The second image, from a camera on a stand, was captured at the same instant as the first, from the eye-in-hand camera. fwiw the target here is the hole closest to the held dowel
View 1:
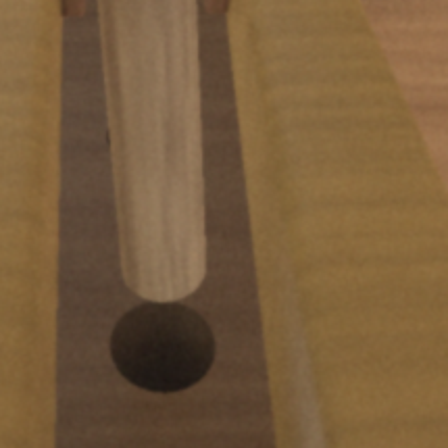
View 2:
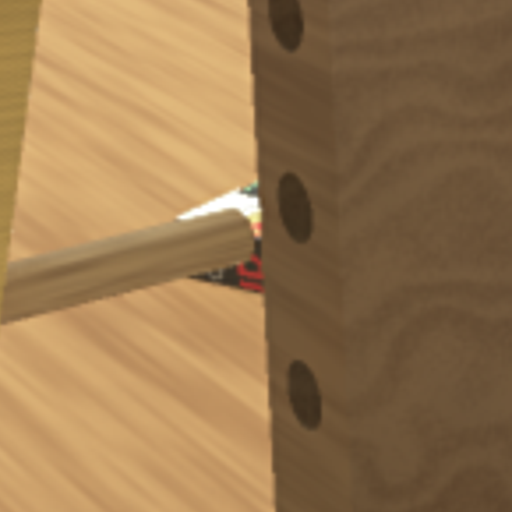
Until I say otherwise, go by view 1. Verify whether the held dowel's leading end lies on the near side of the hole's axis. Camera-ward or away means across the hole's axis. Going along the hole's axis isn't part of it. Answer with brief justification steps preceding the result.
View 1: tip at (164, 272), hole at (162, 345)
View 2: tip at (243, 232), hole at (294, 208)
Let g be the gap along the axis, d the offset away from view 1's camera, and s the offset to the right in view 1
s ≈ -0.2 mm
In view 1 it looks 6.7 mm out along the axis: 0.58 g + 0.81 d = 6.7
In view 2 it looks 7.9 mm out along the axis: 0.9 g + 0.19 d + 0.38 s = 7.9
Solving: g = 8.4 mm, d = 2.3 mm
Final answer: No
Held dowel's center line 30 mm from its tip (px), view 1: (149, 39)
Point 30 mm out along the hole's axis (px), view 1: (173, 130)
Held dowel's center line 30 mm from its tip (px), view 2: (62, 279)
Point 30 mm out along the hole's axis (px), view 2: (107, 246)
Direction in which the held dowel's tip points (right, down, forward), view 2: [0.90, -0.19, 0.38]
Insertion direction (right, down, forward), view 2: [0.93, -0.17, 0.32]
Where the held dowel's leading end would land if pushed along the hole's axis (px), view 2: (295, 222)
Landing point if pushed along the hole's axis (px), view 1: (161, 326)
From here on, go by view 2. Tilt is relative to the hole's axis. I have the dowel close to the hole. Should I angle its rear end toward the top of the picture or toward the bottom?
Top
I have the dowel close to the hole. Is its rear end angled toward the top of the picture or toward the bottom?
Bottom
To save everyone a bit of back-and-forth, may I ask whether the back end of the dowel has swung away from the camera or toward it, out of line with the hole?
Toward
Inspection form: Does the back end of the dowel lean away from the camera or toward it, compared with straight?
The back end leans 4° toward the camera.
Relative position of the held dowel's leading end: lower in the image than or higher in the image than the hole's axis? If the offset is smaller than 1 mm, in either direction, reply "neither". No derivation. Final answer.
Lower
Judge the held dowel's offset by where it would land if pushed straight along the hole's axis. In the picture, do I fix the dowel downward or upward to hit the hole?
Fix it upward in the picture.
